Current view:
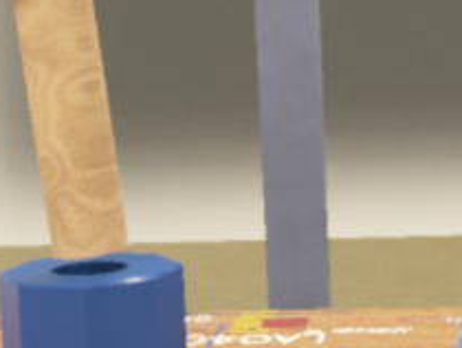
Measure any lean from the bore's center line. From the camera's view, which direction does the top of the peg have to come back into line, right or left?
Right

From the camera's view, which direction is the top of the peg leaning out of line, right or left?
Left
